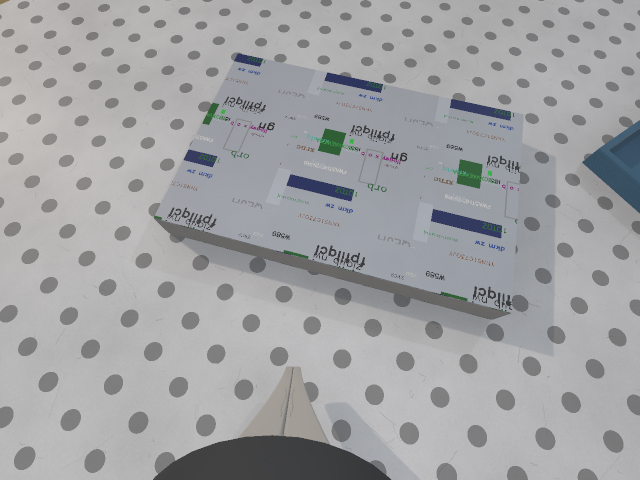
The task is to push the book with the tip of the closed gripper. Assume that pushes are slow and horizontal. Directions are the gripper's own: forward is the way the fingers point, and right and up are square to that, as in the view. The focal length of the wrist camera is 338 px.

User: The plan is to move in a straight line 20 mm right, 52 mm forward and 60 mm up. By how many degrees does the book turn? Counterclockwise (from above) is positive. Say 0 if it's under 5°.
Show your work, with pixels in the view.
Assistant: The push goes from [293, 371] to [336, 213].
In the view, it goes mostly up.
The center of mass is at [350, 172]. Projected to the push's height, it's at [351, 167].
The push's line passes through the center of mass.
Pushing up, through the center of mass, slides it with almost no turn.
Answer: 0

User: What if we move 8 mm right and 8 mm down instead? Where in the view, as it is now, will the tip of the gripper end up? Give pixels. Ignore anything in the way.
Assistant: [311, 386]

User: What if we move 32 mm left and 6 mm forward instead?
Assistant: [224, 362]

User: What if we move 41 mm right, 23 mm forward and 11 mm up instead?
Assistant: [378, 324]
